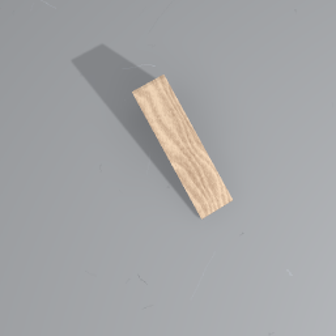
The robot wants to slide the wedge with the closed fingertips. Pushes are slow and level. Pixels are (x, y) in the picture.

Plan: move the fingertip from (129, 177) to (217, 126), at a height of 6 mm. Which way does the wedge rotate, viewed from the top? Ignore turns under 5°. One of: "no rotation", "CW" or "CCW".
CCW
